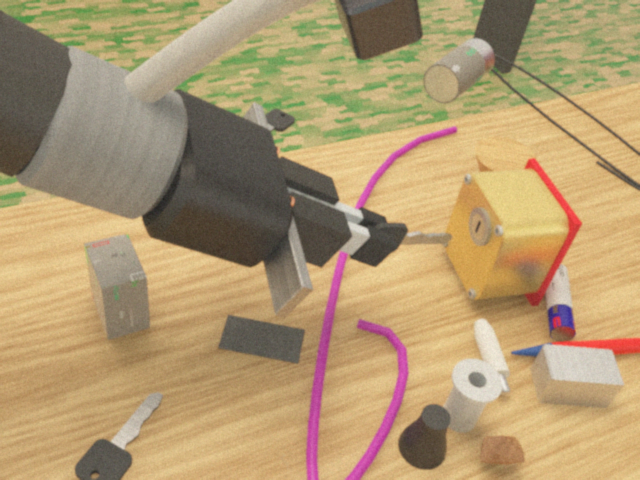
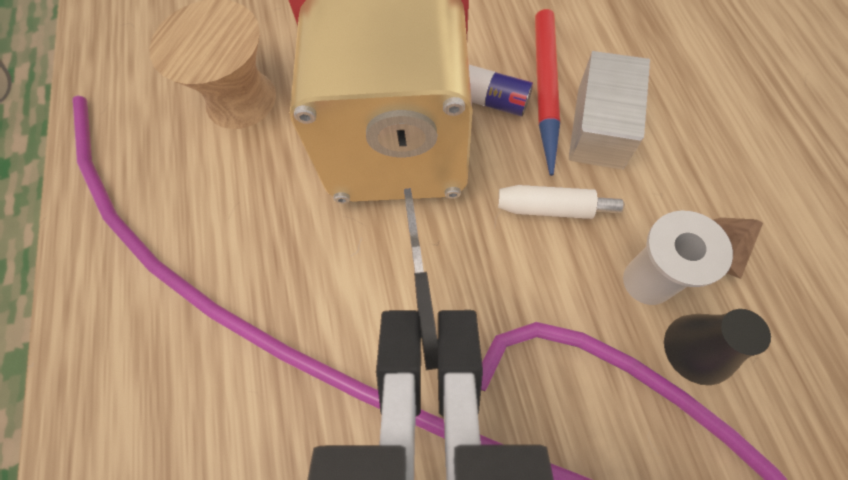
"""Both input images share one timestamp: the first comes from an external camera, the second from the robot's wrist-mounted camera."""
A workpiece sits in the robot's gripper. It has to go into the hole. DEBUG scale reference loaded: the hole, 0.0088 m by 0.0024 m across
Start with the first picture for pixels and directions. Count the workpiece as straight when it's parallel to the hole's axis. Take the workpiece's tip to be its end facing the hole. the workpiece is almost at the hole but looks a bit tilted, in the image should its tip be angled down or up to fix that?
its tip should be angled up.
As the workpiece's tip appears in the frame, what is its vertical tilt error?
Tip tilted down
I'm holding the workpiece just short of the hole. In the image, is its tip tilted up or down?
Down
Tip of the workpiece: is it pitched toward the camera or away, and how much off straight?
Away, 13°
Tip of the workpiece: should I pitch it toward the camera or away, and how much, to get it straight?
Toward, 13°
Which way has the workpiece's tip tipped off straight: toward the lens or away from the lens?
Away from the lens, by 13°.
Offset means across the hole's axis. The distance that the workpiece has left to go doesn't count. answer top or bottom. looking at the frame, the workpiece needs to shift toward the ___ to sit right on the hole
top
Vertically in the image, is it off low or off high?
Low
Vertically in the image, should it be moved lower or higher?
Higher
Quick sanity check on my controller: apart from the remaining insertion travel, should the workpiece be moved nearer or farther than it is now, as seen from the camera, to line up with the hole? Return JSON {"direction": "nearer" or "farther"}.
{"direction": "nearer"}
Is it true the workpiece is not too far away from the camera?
No
